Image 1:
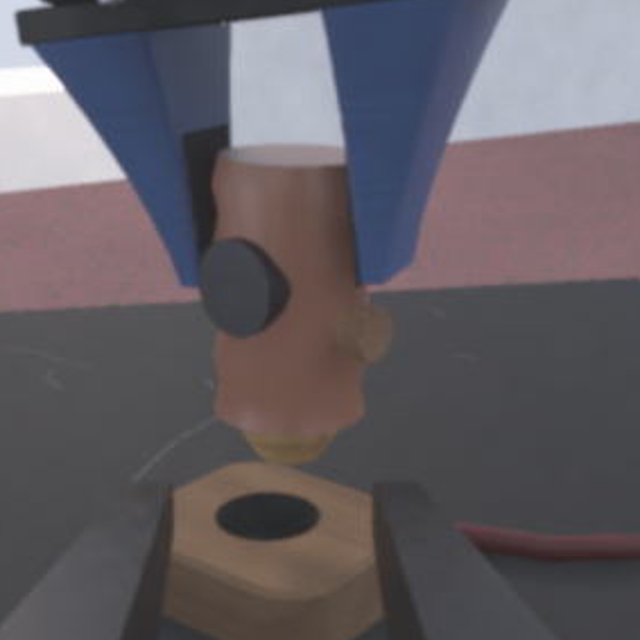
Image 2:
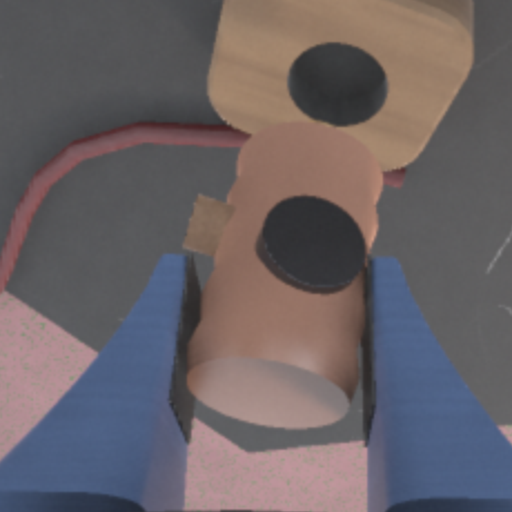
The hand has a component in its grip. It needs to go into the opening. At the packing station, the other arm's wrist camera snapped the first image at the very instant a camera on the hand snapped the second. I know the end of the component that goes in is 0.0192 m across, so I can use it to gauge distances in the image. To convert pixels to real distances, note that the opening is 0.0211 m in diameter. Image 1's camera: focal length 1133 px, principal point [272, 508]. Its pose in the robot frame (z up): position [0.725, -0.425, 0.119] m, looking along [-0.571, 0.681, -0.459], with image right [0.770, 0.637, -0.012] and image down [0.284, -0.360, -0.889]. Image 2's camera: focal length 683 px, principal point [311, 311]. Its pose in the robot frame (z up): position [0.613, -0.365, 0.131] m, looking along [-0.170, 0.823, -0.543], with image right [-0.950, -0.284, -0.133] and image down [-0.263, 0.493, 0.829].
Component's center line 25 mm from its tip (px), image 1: [290, 328]
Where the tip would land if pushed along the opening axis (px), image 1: [288, 508]
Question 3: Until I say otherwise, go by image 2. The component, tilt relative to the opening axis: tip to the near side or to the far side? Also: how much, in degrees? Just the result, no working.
2 degrees to the near side
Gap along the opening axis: 12.4 mm
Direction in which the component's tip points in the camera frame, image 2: [0.14, -0.85, 0.51]
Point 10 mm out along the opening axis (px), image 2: [331, 119]
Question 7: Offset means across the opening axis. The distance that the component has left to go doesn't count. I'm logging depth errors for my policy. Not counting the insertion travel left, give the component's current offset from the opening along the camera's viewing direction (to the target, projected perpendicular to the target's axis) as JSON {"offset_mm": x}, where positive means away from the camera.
{"offset_mm": 4.5}
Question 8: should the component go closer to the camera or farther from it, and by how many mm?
closer to the camera, 4.5 mm
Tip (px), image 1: [288, 452]
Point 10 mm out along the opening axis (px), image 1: [267, 470]
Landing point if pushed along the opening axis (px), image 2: [323, 102]
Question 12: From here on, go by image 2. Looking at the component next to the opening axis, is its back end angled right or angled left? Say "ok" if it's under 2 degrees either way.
ok
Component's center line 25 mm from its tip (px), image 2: [297, 240]
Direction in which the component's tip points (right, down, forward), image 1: [-0.01, 0.90, 0.43]
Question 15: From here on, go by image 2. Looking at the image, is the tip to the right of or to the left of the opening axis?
Left
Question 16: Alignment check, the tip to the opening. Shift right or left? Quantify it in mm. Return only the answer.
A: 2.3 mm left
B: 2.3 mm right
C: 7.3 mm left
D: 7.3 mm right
B
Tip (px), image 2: [316, 142]
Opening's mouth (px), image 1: [267, 515]
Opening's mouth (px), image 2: [337, 87]
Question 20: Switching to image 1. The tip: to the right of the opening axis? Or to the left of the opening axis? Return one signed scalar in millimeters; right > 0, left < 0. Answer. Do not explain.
4.2
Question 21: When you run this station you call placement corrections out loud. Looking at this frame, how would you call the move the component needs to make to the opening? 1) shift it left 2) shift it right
1
